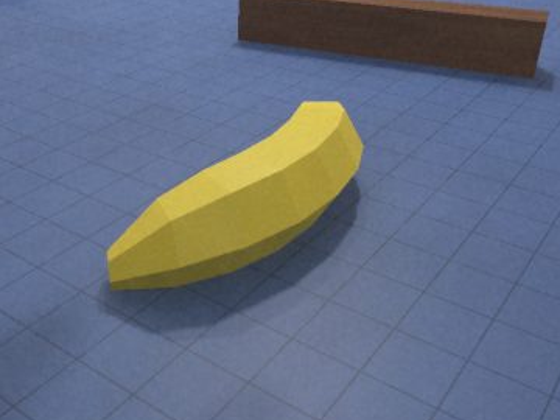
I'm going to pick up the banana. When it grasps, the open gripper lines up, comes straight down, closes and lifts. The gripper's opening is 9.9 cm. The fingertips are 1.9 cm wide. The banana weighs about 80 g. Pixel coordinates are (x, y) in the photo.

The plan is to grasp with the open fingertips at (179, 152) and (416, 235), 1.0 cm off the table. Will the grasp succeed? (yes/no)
yes
